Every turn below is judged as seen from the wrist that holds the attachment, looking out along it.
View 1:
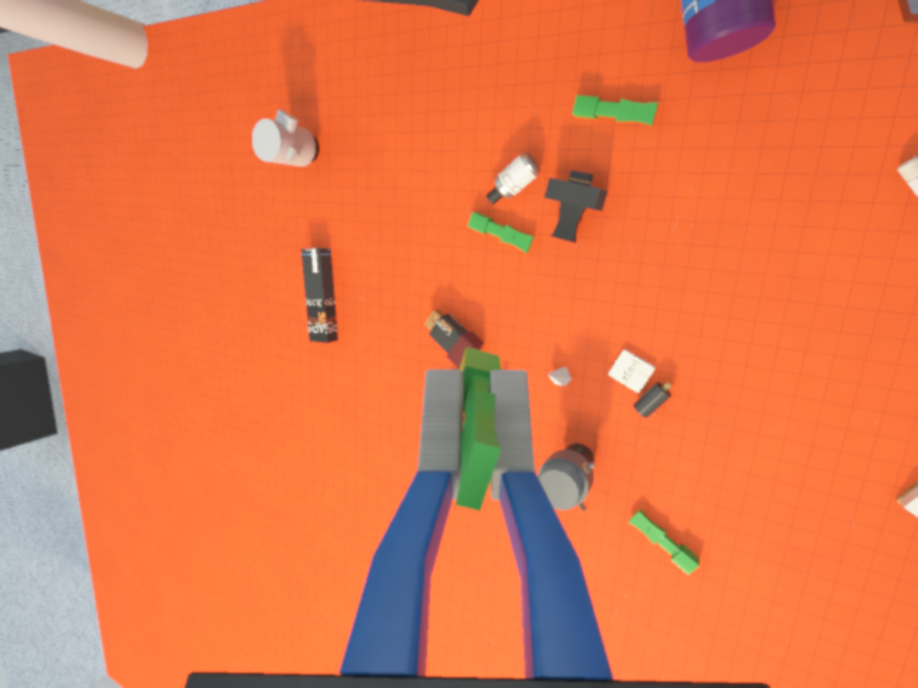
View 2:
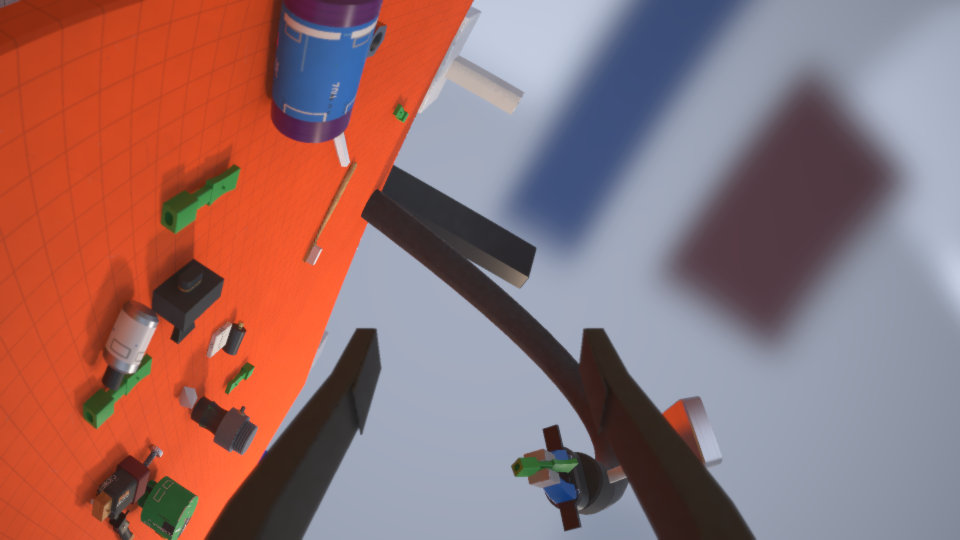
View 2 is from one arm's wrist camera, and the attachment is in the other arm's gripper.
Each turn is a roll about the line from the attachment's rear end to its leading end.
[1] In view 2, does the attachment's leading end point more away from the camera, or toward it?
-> toward

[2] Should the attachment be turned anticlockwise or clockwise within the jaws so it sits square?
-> anticlockwise

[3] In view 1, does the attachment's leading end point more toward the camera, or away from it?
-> away
